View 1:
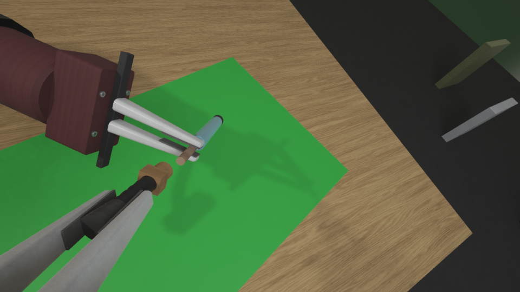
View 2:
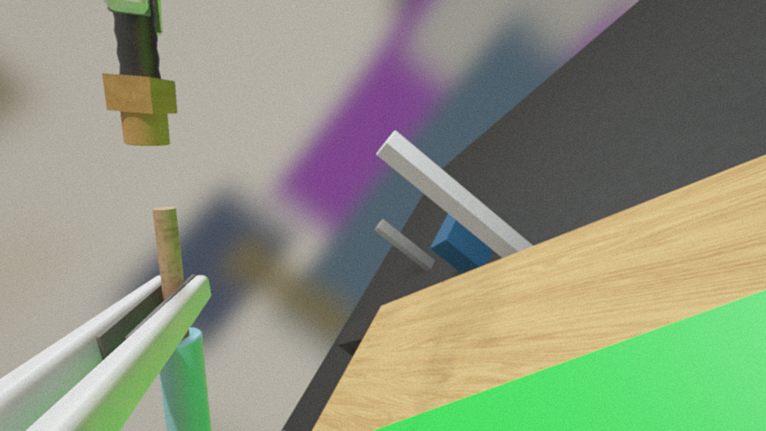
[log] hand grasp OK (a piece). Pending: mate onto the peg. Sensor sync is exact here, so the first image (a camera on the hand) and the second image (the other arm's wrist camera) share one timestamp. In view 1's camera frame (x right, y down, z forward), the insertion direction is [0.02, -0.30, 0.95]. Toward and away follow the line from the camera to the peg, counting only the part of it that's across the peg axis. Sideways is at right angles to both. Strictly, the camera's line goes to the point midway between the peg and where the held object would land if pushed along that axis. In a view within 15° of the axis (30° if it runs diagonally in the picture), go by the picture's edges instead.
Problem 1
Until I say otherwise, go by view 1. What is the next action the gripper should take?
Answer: Tilt the piece's back end 7 deg right and 2 deg up in the image, pivoting on its leading end. Move the piece 3.4 mm right and 1.8 mm down in the image. Then guide it straight on.
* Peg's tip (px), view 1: (180, 161)
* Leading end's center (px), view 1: (164, 169)
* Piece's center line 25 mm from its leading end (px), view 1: (141, 189)
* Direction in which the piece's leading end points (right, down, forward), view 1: [0.13, -0.34, 0.93]
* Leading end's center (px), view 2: (147, 143)
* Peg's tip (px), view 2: (164, 208)
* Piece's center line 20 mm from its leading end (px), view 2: (140, 71)
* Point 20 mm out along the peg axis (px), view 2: (157, 143)
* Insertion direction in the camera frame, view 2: [0.00, 0.98, 0.18]
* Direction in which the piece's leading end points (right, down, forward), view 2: [-0.08, 0.96, 0.28]
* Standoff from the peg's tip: 20.0 mm
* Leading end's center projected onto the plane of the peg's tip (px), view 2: (155, 210)
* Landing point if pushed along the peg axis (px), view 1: (175, 158)
